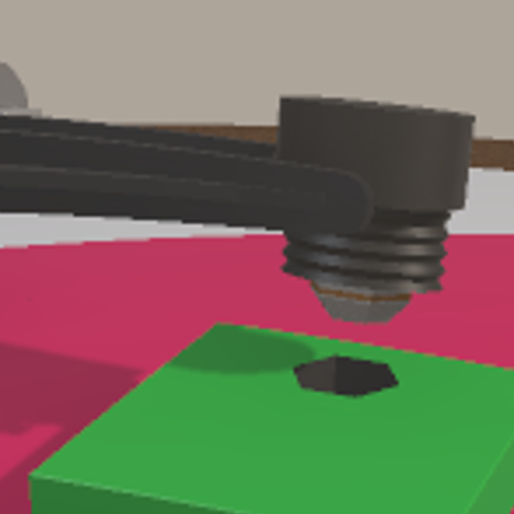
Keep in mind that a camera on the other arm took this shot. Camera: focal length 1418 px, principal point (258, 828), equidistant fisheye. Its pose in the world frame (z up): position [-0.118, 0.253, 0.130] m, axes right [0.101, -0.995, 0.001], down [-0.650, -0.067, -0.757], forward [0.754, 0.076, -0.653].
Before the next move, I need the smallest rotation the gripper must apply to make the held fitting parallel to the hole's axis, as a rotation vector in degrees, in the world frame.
[-3, -9, 0]

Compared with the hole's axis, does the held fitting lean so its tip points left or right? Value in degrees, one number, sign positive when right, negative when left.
-4

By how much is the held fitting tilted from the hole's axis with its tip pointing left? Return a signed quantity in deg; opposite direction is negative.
4

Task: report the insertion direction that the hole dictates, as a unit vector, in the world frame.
[0.00, 0.00, -1.00]

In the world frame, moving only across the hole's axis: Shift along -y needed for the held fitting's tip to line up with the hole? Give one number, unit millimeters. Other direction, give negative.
-2

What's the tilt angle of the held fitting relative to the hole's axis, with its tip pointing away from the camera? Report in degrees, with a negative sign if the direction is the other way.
-9

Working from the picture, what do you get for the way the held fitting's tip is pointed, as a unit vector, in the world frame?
[-0.16, 0.06, -0.99]

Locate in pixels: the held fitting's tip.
(357, 317)

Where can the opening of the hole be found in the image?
(345, 375)

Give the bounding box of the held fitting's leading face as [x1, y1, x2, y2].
[328, 311, 386, 324]

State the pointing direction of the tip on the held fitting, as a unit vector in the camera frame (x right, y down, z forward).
[-0.08, 0.85, 0.53]

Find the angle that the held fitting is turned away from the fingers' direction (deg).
90°

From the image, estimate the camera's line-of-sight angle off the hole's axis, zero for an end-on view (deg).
68°

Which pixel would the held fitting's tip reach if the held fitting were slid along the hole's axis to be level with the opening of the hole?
(355, 373)

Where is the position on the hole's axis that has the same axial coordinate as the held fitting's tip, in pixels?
(347, 319)

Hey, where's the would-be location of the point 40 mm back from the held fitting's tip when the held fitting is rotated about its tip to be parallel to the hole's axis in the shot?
(363, 125)

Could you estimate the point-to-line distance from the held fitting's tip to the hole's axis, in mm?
2 mm
